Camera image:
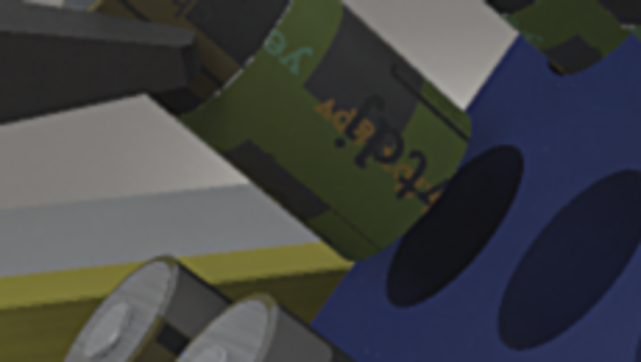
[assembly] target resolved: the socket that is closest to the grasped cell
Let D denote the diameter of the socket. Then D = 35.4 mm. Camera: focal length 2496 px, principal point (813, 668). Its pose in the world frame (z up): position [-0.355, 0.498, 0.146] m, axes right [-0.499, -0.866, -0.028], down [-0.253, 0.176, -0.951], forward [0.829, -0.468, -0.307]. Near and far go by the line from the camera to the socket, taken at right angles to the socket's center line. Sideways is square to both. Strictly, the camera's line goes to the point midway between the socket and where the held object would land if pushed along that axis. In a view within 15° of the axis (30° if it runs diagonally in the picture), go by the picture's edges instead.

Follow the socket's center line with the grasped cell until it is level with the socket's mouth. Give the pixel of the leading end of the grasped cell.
(454, 227)

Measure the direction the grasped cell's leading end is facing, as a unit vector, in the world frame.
[-0.01, -0.72, -0.69]

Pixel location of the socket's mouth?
(453, 225)

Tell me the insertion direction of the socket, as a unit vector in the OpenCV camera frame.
[0.66, 0.51, 0.55]

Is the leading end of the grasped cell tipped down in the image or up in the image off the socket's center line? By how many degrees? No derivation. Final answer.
down, 1°

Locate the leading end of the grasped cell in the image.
(406, 187)

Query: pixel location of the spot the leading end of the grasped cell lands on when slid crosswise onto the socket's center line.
(405, 185)

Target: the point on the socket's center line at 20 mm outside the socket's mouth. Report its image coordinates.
(367, 154)

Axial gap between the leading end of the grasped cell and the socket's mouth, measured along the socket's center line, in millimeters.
11.3 mm

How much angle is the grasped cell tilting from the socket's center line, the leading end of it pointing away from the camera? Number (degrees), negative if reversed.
-1

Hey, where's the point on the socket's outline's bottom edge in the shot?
(390, 303)

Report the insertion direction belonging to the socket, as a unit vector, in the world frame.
[0.00, -0.74, -0.67]

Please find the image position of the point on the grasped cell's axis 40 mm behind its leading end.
(226, 32)

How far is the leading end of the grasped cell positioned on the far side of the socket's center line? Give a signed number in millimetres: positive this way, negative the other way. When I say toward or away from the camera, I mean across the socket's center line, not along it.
-0.8
